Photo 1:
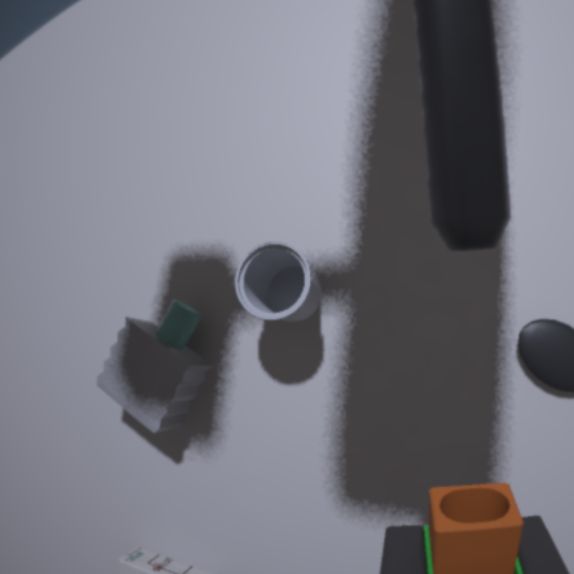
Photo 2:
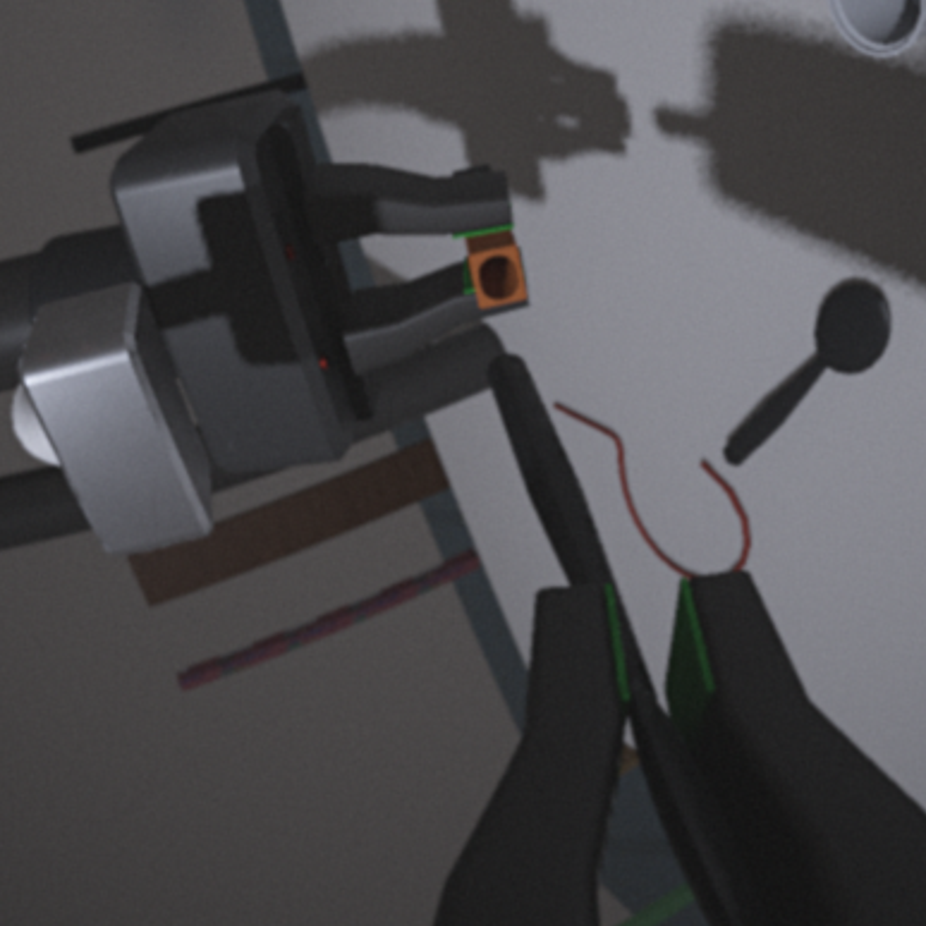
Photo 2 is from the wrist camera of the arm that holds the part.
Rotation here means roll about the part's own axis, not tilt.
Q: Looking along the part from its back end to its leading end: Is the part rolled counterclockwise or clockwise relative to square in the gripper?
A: Counterclockwise
